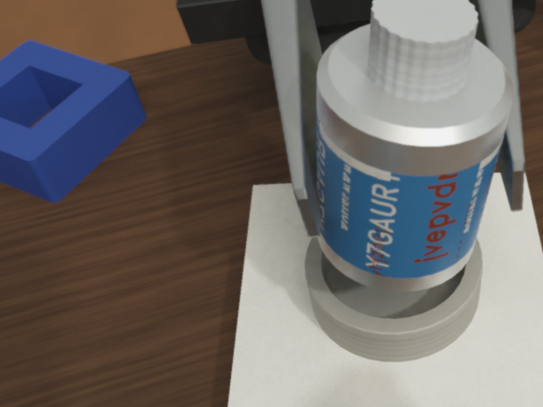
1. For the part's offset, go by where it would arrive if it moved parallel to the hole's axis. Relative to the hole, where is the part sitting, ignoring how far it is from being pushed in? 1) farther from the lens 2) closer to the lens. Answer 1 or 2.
2
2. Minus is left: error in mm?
0.8 mm
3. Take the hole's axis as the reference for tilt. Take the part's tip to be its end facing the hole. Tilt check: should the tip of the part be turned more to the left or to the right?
right
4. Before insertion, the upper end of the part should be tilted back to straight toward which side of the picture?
Left
